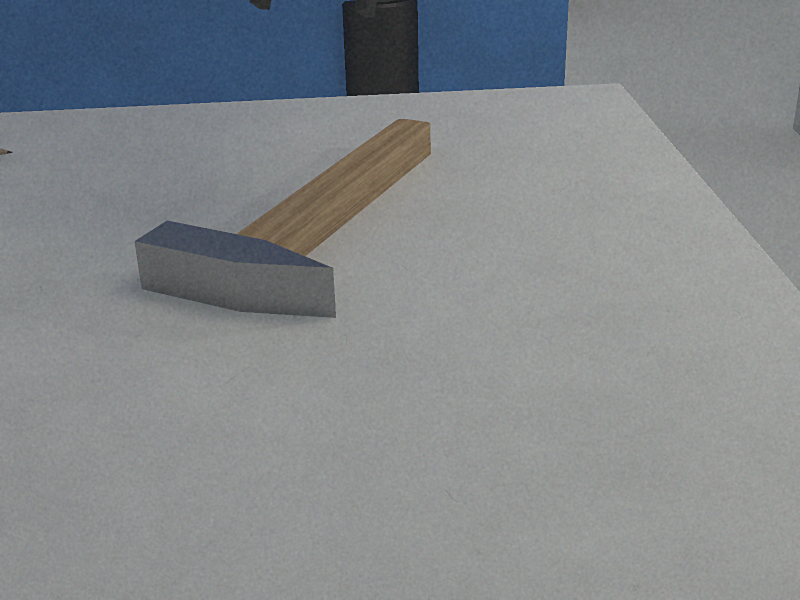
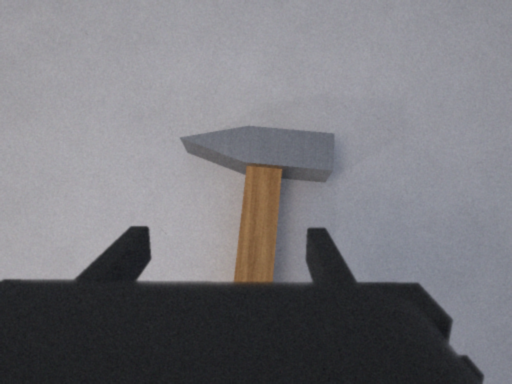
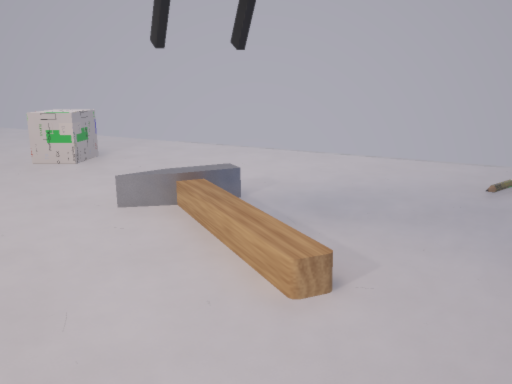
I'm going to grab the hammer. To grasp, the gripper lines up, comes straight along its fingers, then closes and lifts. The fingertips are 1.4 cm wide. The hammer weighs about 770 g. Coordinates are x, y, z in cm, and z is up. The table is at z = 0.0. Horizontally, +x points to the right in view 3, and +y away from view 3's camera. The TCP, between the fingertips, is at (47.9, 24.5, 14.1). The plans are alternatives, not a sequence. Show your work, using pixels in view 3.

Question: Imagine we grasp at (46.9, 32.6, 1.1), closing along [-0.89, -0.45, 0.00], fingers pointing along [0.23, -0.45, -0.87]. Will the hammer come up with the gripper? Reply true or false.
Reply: Open fingertips: (174, 193) and (230, 186)
Their height above the table: 1.1 cm
Way in: a finger hits the hammer at (161, 171).
Answer: false

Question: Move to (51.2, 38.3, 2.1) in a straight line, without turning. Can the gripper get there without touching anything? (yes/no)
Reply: Path of the gripper's tip: (198, 45) to (248, 169)
Height above the table: 14.1 cm to 2.1 cm
After 16.7 cm, a finger hits the hammer at (217, 166).
Answer: no
